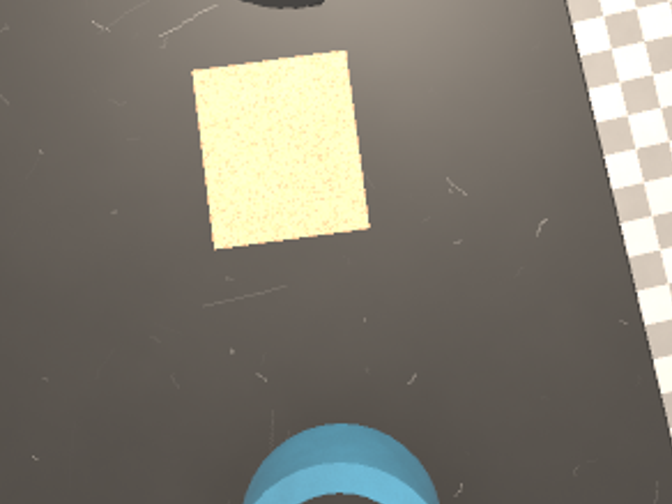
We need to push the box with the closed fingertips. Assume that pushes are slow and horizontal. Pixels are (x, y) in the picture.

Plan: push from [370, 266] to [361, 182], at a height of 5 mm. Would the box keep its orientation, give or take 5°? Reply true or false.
false

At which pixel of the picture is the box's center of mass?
[288, 145]

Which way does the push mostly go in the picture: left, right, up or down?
up
